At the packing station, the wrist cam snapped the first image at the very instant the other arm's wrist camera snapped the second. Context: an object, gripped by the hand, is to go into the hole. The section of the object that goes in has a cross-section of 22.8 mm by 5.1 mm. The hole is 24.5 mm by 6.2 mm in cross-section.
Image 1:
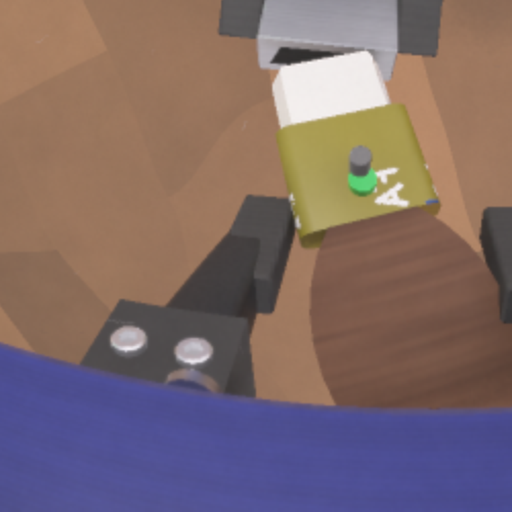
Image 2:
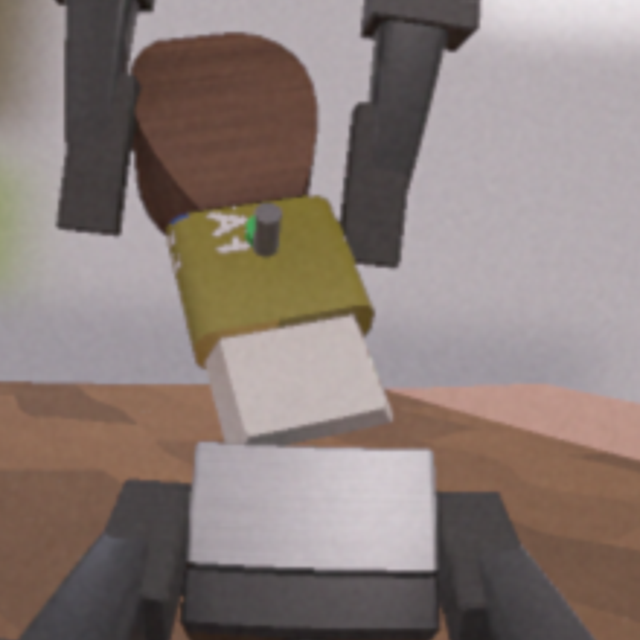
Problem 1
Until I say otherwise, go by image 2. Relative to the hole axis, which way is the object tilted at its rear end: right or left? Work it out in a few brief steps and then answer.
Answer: Leading end at [316, 430]
50 mm back along its center line: [229, 163]
If it were straight, that would be at [322, 153]
The difference has a component of 92.0 px left
At about 6.09 px/mm, that's 92.0 / 6.09 = 15.1 mm
Its rear end leans asin(15.1 / 50) = 18° that way, so its leading end points right
=> left
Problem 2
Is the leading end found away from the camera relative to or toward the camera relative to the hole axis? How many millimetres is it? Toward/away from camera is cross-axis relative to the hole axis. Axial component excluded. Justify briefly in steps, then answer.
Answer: Image 2: leading end at [316, 430], hole at [313, 464]
Image 1: leading end at [324, 65], hole at [325, 60]
Let g be the gap along the axis, d the offset away from image 2's camera, and s the offset to the right in image 2
s ≈ 0.2 mm
In image 2 it looks 4.3 mm out along the axis: 0.92 g - 0.4 d = 4.3
In image 1 it looks 1.1 mm out along the axis: 0.8 g + 0.6 d - 0.01 s = 1.1
Solving: g = 3.5 mm, d = -2.8 mm
=> toward, 2.8 mm
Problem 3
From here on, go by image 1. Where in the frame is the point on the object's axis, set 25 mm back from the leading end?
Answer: [355, 173]
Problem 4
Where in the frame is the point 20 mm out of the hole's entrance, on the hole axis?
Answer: [317, 142]
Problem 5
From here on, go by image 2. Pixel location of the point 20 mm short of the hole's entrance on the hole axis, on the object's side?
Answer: [317, 334]
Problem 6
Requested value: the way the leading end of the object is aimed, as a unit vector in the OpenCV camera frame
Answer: [0.28, 0.74, -0.61]
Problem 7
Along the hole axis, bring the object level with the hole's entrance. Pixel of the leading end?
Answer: [315, 455]
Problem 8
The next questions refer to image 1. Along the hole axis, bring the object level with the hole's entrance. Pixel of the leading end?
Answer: [325, 52]
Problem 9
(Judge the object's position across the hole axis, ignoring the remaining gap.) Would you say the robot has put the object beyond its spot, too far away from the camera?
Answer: No
